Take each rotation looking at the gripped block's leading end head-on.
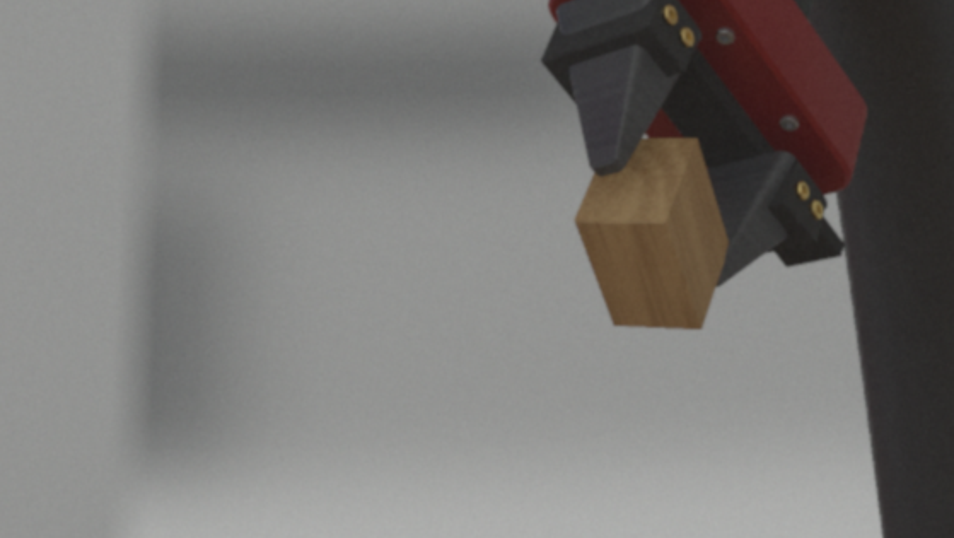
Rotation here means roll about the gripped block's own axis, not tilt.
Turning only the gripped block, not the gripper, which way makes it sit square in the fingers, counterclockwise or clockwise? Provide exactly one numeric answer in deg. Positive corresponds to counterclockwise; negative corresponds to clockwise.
18

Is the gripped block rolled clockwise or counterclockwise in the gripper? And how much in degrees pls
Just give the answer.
18 deg clockwise

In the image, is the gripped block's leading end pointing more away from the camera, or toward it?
toward
